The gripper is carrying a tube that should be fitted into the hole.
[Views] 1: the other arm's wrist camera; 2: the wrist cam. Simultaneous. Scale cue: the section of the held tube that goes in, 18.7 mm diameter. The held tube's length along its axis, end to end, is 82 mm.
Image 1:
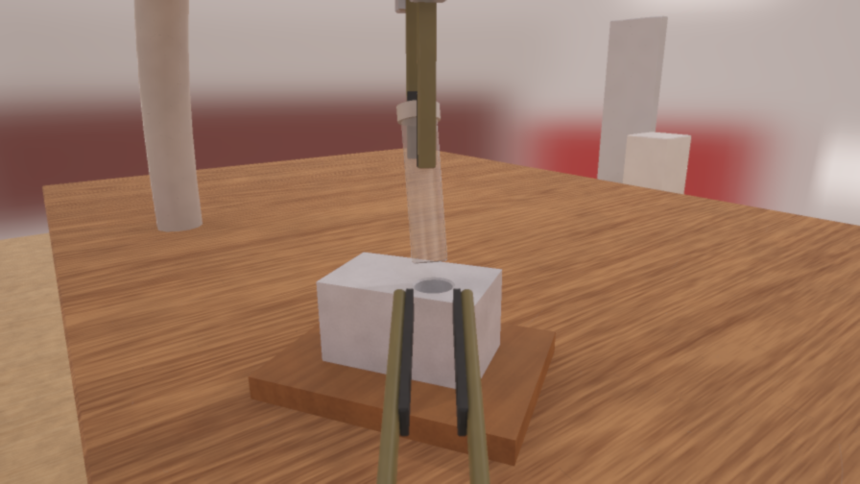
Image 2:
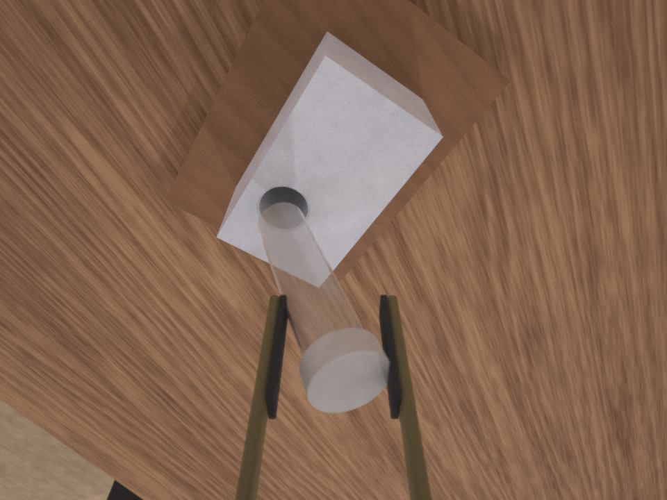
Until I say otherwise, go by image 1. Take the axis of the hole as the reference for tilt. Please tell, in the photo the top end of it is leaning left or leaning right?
left
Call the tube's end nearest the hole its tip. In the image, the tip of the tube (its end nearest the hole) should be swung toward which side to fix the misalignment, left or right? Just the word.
left
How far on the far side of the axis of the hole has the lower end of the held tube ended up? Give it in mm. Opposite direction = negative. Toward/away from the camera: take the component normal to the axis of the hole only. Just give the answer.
-0.2
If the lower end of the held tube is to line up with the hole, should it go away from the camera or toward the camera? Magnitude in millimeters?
Away, 0.2 mm
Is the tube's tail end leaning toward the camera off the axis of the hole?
No
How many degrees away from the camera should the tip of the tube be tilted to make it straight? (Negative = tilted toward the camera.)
18°
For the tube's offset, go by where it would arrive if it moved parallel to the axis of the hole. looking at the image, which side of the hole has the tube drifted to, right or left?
left
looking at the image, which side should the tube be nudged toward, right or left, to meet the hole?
right
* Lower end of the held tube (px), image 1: (429, 262)
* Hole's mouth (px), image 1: (433, 285)
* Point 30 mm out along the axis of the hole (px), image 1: (432, 230)
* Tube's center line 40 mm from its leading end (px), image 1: (424, 185)
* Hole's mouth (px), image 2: (283, 209)
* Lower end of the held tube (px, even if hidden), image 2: (280, 222)
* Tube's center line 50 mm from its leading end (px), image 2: (315, 302)
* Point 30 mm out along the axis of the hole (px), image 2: (275, 250)
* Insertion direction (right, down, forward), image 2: [0.00, -0.58, 0.82]
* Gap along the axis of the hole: 13.0 mm
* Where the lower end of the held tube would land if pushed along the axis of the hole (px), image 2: (283, 205)
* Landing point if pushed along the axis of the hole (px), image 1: (430, 285)
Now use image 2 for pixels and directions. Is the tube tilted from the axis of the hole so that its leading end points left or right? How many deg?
Left, 17°
